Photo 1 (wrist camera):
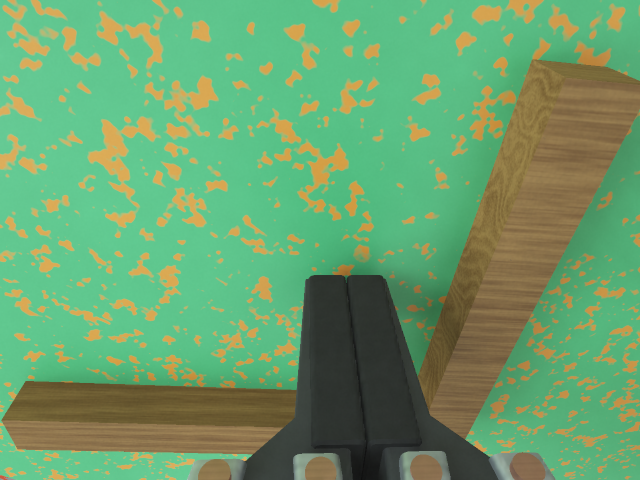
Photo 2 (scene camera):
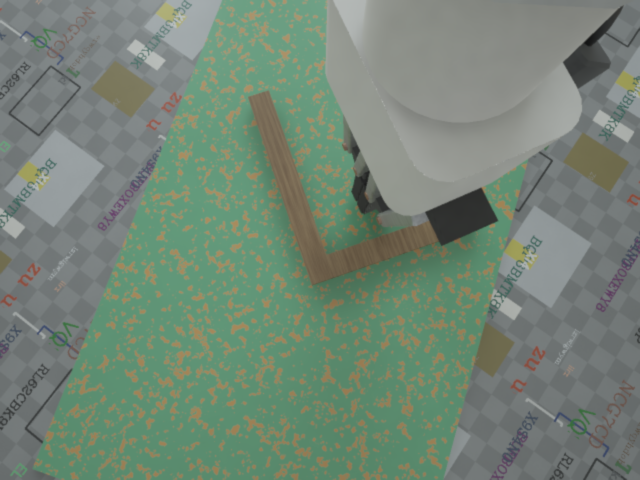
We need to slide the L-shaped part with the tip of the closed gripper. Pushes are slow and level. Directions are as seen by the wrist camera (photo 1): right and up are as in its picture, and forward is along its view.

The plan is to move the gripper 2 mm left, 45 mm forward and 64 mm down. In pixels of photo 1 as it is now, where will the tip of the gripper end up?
(330, 470)

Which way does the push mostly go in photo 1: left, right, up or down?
down

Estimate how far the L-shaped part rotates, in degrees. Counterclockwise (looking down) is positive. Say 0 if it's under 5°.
0

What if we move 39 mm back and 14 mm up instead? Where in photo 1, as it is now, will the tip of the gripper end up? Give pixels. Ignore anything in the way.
(357, 259)
